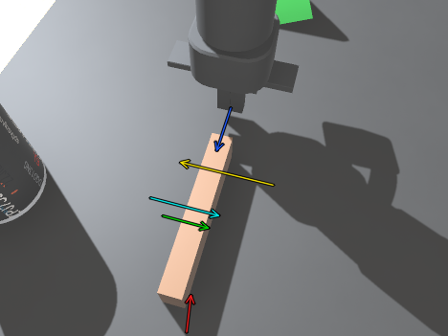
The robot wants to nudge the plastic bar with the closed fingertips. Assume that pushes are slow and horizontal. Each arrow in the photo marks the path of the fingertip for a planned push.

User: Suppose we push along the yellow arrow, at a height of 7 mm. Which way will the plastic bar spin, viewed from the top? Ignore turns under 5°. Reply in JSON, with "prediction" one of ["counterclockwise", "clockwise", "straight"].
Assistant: {"prediction": "counterclockwise"}
